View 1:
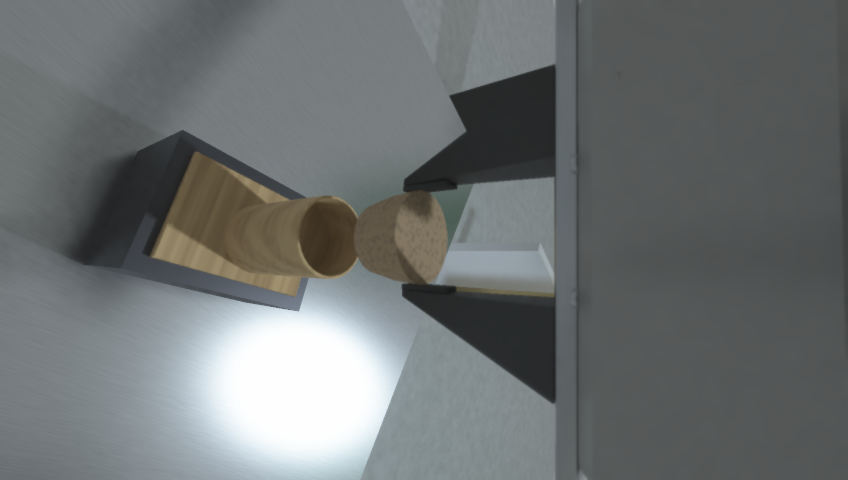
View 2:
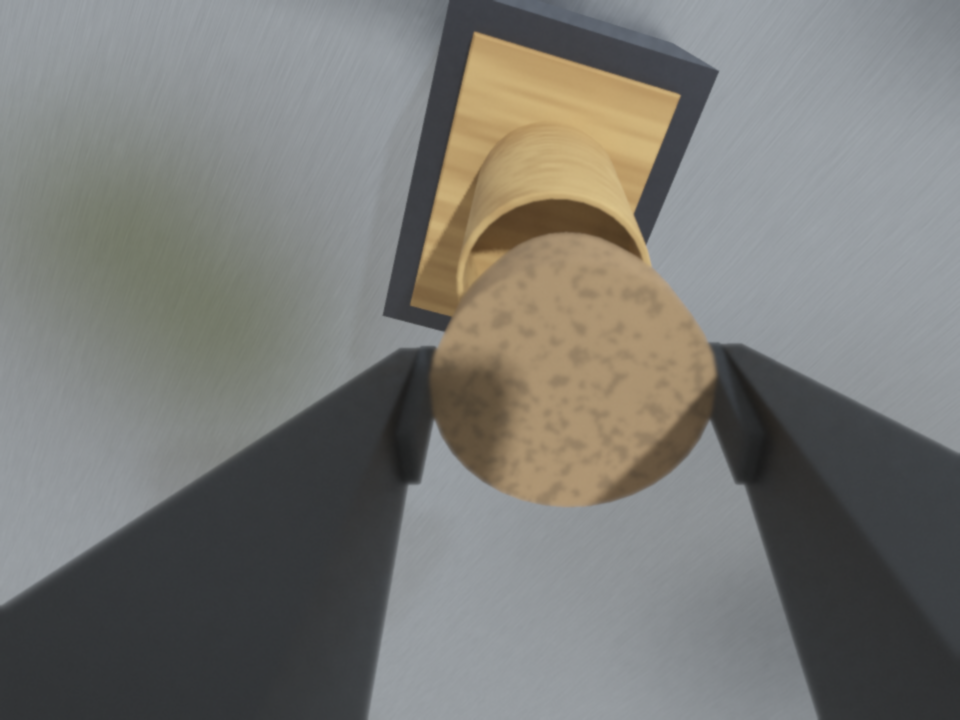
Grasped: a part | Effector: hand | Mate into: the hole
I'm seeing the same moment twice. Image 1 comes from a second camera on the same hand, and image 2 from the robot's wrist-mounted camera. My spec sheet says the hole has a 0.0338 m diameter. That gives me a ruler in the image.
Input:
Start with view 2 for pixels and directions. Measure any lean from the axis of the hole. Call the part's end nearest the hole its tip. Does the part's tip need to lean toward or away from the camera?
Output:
It needs to lean toward the camera.
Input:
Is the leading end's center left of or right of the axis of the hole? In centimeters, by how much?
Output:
0.13 cm right
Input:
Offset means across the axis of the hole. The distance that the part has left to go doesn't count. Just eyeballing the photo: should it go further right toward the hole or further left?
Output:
It should go further left.
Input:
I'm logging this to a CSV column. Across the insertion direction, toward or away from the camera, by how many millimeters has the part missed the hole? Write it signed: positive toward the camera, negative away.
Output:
4.7
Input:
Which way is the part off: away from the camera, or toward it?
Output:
toward
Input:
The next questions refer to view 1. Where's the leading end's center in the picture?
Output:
(378, 238)
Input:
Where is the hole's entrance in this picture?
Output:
(332, 237)
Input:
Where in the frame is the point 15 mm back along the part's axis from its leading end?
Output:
(408, 238)
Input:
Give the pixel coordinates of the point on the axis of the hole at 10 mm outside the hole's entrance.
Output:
(348, 236)
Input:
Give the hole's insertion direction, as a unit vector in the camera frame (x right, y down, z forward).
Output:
[-0.81, 0.01, 0.59]
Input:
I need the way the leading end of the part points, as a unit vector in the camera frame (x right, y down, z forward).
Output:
[-0.83, 0.02, 0.55]
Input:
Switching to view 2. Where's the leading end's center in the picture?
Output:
(563, 321)
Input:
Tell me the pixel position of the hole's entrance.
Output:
(553, 287)
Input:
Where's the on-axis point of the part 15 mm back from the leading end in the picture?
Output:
(567, 369)
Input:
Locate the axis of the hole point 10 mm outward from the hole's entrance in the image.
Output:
(555, 312)
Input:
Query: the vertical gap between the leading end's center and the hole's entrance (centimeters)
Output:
2.23
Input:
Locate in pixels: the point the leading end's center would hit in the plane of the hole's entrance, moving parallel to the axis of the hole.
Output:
(558, 263)
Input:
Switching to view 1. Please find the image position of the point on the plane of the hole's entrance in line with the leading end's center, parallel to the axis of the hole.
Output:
(341, 239)
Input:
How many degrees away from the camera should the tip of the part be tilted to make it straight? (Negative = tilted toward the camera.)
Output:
2.5°
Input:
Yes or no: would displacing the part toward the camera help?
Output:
Yes
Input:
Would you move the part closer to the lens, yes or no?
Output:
Yes
